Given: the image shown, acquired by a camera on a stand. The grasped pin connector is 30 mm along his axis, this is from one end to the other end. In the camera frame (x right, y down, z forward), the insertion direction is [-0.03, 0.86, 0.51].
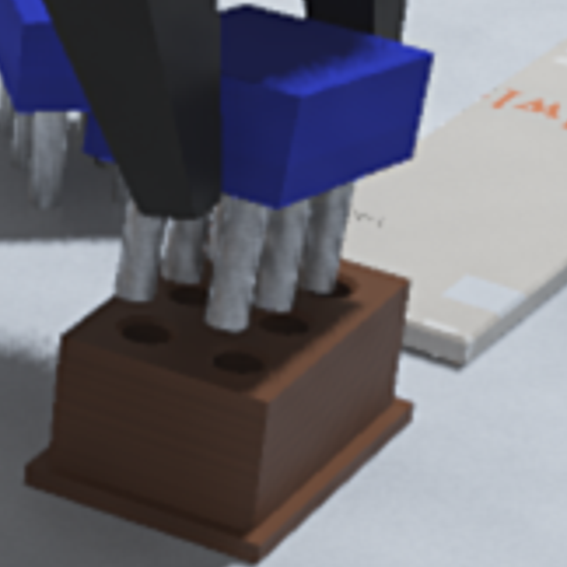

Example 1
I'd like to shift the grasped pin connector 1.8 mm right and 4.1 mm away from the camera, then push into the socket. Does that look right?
No. Tilt the grasped pin connector's rear end 4 degrees left and 10 degrees toward the camera, pivoting on its lower end. Then make that move, and guide it straight in.
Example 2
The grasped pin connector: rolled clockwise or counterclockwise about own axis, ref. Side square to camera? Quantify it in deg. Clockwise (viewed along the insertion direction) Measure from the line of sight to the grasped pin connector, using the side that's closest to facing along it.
Clockwise, 23 degrees
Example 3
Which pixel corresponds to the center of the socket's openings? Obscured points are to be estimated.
(238, 306)
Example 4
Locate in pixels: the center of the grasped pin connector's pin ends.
(225, 290)
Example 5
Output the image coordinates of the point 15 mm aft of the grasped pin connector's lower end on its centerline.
(248, 168)
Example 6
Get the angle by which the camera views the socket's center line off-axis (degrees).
63 degrees
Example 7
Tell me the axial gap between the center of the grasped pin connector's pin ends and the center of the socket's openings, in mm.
4.0 mm
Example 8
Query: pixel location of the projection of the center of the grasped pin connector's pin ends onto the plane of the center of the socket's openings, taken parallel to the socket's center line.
(221, 320)
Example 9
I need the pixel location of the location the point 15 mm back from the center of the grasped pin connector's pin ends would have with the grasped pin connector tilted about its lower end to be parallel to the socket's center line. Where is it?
(238, 174)
